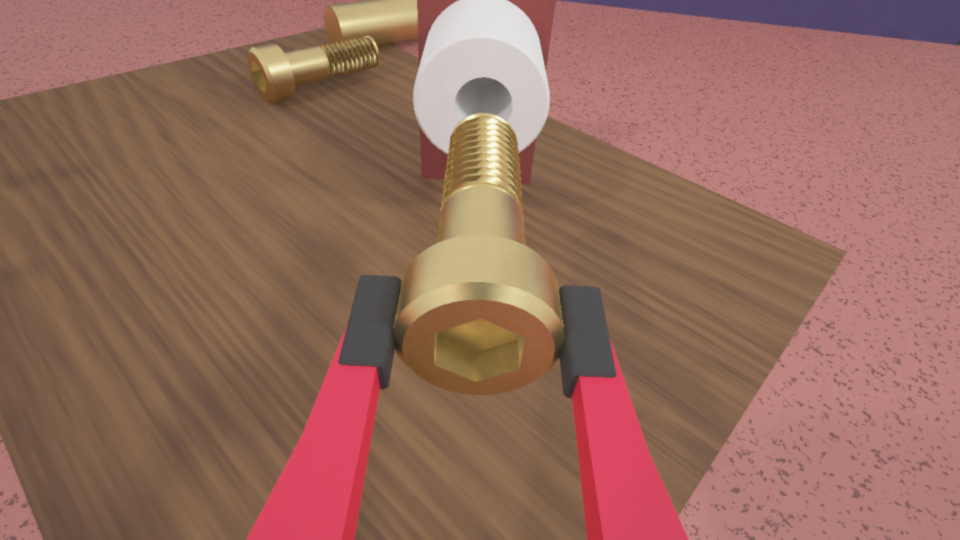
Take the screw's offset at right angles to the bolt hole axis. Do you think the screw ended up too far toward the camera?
Yes
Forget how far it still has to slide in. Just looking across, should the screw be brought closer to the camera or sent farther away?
farther away
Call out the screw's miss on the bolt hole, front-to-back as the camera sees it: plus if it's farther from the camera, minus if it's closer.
-7 mm
